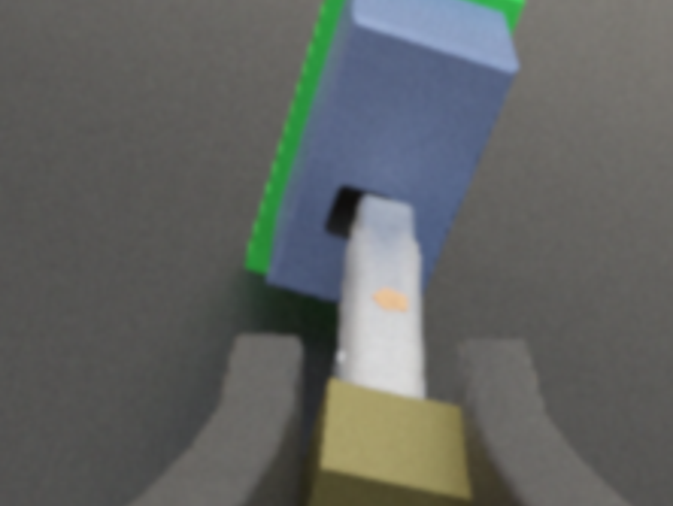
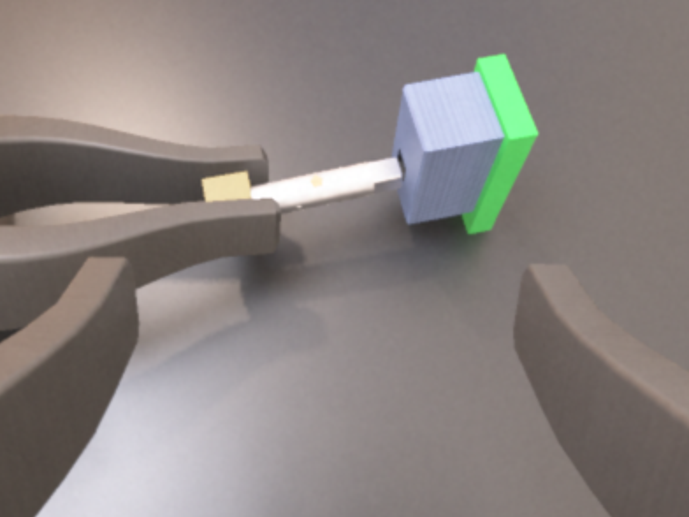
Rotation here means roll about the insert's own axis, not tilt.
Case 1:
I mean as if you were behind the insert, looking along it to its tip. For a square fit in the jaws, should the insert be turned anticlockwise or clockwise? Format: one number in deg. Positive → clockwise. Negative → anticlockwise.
-15
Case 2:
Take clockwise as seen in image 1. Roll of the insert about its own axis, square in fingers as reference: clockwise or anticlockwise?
clockwise
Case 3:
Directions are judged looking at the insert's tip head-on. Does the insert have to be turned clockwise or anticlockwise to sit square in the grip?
clockwise
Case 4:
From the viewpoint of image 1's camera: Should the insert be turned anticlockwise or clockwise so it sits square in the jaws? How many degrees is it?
anticlockwise, 15°
